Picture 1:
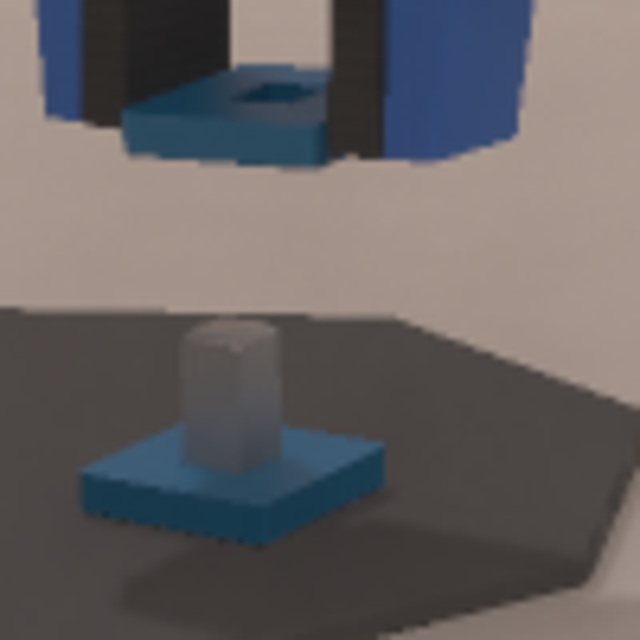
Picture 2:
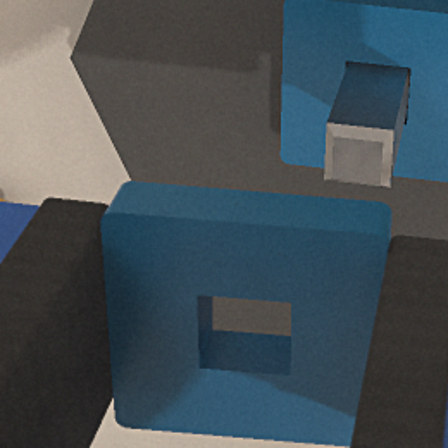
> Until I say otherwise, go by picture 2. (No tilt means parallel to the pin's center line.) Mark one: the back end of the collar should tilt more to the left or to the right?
left
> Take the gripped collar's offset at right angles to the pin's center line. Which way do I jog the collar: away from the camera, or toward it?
toward
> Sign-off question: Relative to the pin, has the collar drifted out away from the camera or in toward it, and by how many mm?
Out away from the camera, 3 mm
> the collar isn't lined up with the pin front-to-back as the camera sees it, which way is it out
back, away from the camera
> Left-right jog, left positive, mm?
-5 mm
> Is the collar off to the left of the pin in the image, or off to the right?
It's off to the left.
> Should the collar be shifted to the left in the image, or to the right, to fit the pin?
It should be shifted to the right.
